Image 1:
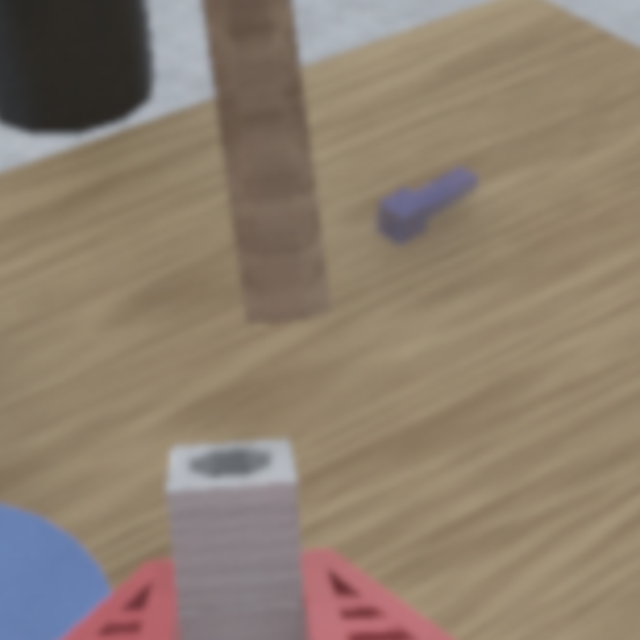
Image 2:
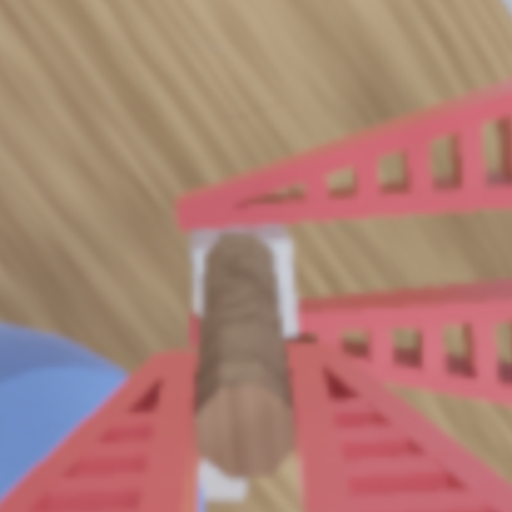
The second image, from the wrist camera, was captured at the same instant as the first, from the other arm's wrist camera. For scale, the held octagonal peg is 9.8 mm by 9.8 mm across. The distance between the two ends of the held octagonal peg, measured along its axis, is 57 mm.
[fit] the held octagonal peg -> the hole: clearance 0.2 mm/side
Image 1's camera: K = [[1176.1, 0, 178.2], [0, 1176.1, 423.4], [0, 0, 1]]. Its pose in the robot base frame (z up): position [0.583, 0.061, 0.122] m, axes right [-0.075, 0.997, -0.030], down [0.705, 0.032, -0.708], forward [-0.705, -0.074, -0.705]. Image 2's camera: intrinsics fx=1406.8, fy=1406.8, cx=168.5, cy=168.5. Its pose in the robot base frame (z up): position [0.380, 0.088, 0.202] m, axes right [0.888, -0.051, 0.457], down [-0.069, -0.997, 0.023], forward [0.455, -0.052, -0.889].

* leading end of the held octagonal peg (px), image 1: [288, 314]
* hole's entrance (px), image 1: [230, 461]
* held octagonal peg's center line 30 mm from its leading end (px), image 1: [252, 47]
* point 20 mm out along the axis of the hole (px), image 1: [217, 297]
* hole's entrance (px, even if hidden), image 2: [245, 293]
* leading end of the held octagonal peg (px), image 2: [239, 267]
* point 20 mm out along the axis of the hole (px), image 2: [252, 328]
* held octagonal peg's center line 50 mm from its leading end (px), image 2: [244, 406]
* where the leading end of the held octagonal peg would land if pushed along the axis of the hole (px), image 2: [234, 242]
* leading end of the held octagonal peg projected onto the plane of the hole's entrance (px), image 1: [296, 454]
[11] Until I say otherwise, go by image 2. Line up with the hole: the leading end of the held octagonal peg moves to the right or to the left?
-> right
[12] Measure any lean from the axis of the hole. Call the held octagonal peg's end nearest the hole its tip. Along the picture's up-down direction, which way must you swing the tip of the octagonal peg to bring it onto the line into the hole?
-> Downward
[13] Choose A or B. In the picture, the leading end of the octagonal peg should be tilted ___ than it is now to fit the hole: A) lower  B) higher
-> A
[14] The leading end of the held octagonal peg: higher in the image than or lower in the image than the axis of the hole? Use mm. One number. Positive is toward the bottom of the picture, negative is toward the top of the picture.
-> -8
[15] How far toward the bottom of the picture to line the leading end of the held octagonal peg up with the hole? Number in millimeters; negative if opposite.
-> 8
